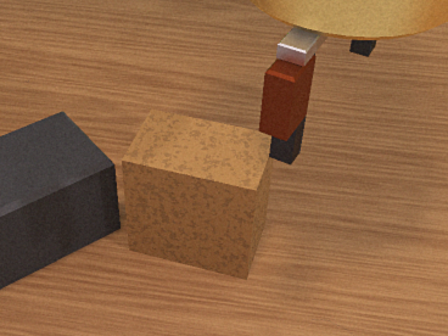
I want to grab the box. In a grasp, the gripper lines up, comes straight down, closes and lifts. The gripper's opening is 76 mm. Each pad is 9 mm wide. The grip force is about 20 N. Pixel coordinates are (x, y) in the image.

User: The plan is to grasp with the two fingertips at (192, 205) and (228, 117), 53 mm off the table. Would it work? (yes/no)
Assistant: yes
